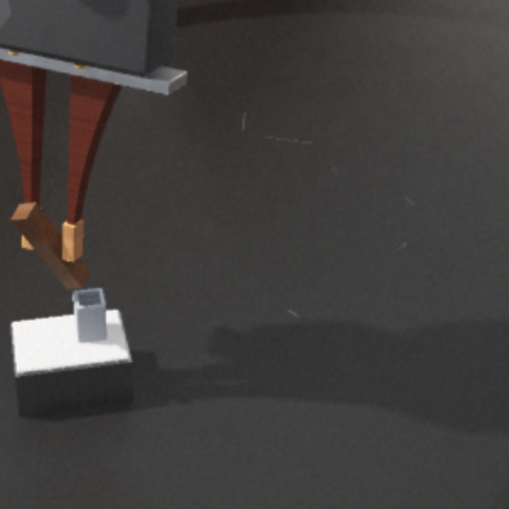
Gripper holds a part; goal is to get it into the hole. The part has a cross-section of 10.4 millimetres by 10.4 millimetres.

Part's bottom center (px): (78, 280)
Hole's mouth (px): (89, 298)
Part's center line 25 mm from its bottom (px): (52, 247)
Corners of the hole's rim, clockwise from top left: (77, 292), (98, 290), (101, 303), (79, 306)
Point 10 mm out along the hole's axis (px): (88, 282)
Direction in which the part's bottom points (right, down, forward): [0.48, 0.71, 0.52]
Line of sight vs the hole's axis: 52 degrees
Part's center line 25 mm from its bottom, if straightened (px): (76, 239)
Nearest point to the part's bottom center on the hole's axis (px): (88, 282)
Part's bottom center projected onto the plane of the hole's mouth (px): (79, 296)
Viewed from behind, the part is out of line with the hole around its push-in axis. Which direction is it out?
Clockwise
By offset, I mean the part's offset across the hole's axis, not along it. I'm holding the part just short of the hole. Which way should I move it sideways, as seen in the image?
Right.
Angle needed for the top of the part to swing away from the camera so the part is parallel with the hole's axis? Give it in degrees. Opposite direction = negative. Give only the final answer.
5
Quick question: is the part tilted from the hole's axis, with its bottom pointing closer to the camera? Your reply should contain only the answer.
No
